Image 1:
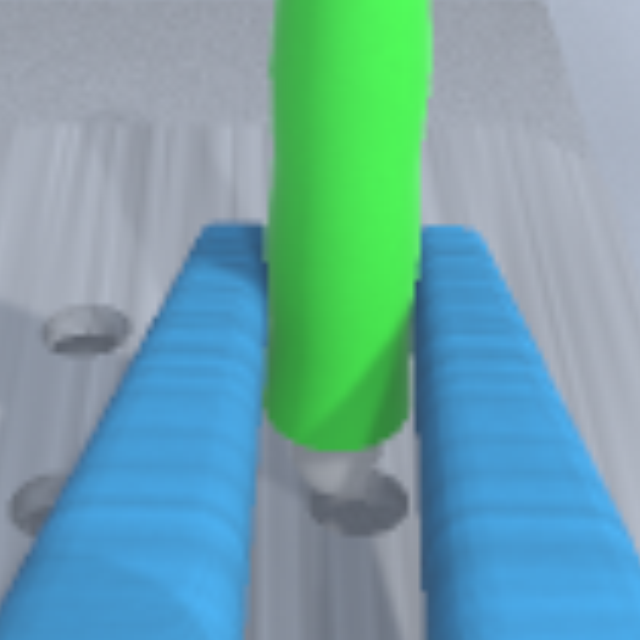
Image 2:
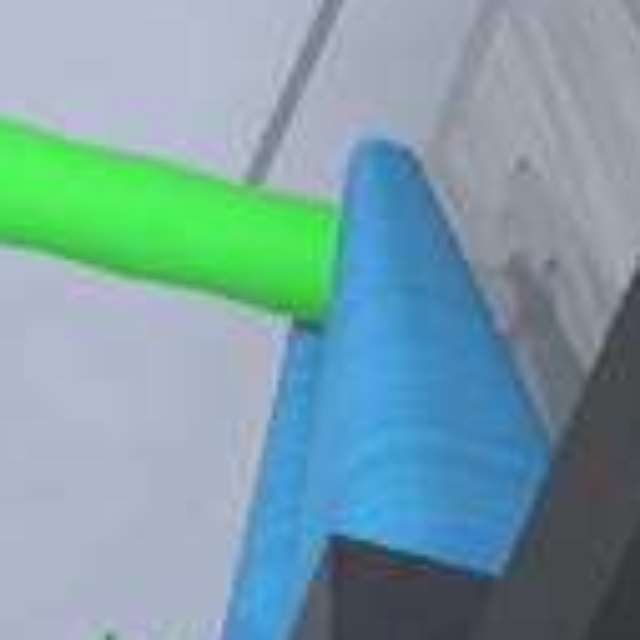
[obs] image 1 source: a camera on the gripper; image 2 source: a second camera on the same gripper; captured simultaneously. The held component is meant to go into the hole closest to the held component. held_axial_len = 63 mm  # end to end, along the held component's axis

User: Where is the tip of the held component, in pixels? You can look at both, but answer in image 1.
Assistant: (333, 472)
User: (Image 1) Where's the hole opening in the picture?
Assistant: (358, 501)
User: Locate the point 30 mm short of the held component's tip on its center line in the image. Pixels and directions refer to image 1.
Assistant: (349, 88)
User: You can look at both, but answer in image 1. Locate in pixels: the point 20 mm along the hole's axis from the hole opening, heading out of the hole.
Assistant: (364, 241)
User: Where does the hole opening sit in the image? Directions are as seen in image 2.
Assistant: (544, 297)
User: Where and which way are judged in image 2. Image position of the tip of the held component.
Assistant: (508, 309)
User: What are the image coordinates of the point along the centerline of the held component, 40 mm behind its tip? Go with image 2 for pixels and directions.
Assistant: (39, 191)
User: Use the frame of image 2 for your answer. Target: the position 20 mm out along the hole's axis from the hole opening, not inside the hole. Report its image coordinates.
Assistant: (317, 232)
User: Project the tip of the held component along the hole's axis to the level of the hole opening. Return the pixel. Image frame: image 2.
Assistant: (538, 317)
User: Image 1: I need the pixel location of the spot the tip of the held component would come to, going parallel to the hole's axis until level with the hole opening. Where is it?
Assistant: (332, 506)
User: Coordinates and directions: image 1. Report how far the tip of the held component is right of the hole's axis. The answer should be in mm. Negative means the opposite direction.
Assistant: -1.7
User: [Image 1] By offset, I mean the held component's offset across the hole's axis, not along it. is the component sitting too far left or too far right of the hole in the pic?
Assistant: too far left
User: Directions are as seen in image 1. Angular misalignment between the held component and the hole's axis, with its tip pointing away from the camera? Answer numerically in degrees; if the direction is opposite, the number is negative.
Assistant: +5.2
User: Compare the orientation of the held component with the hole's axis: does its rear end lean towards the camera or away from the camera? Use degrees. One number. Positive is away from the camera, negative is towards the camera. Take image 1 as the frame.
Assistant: -5.2
